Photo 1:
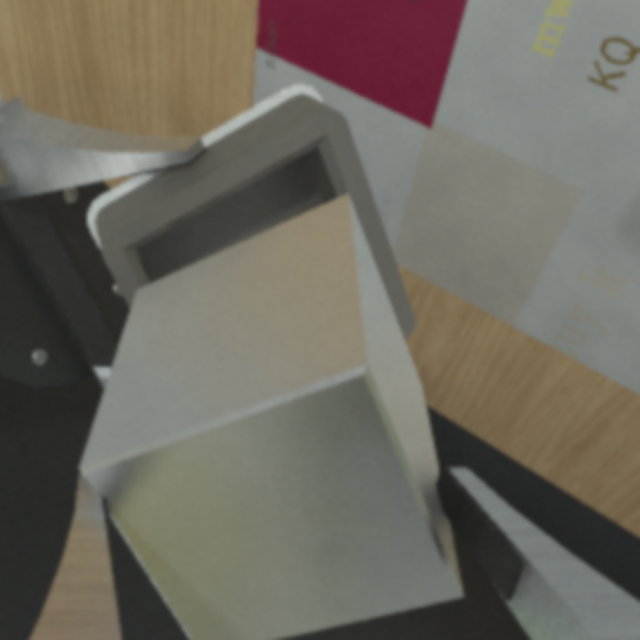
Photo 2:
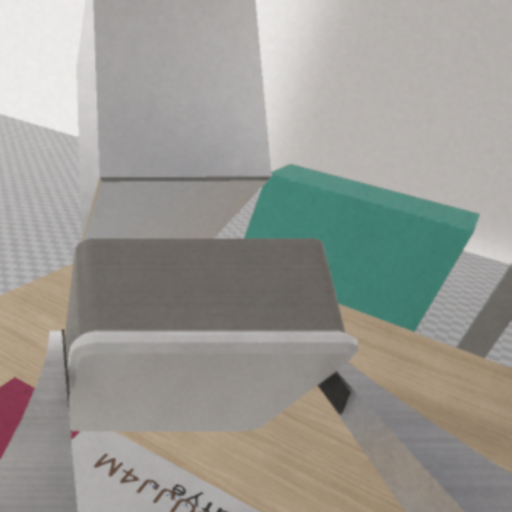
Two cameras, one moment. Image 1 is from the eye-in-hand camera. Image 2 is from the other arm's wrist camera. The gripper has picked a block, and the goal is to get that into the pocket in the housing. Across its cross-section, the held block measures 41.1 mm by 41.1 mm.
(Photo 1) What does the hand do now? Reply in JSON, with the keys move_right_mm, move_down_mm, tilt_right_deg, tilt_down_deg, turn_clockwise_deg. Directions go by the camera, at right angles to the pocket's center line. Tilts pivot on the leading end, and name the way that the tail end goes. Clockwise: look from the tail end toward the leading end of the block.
{"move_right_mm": 2.3, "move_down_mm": -0.8, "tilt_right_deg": 13, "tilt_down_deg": -6, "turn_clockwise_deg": 1}
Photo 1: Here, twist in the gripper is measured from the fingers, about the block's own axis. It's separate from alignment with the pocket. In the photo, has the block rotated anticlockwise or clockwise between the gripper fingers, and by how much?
It has rotated 31° anticlockwise between the fingers.
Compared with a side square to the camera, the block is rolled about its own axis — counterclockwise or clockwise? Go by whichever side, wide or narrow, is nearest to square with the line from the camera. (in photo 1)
Counterclockwise
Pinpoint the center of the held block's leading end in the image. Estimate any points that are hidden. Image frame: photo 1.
[279, 335]
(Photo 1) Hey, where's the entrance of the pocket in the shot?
[263, 288]
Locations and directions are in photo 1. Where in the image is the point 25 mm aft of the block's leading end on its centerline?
[276, 403]
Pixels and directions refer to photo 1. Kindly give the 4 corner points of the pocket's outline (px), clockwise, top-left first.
[134, 252], [321, 148], [385, 322], [213, 407]
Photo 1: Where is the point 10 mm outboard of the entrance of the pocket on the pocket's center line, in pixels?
[273, 304]
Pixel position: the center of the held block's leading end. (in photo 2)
[164, 215]
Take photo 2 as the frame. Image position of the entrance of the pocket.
[173, 301]
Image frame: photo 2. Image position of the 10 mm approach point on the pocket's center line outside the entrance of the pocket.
[169, 268]
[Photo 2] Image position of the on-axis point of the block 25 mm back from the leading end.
[159, 131]
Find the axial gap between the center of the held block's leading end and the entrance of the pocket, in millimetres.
25.5
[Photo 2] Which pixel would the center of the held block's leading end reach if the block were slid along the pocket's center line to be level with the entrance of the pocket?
[173, 296]
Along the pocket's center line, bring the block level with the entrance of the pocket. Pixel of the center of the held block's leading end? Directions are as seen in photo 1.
[252, 292]
